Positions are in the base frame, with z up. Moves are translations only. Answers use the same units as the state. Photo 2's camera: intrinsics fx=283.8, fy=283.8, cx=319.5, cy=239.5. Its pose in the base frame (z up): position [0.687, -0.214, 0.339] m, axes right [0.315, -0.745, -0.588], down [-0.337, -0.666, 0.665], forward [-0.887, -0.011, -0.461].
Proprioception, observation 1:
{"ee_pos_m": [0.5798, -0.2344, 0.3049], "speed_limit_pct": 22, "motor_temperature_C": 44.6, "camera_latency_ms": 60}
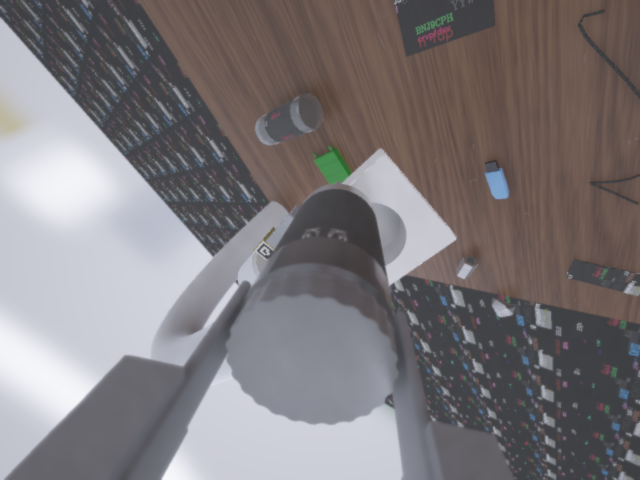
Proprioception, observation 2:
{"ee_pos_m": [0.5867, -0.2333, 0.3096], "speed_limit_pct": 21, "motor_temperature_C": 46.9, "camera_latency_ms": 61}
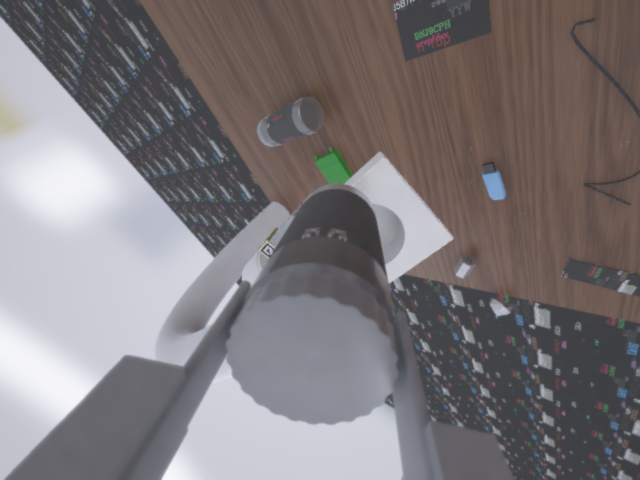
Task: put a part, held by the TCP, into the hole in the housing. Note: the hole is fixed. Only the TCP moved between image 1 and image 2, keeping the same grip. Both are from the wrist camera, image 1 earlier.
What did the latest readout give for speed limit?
21%
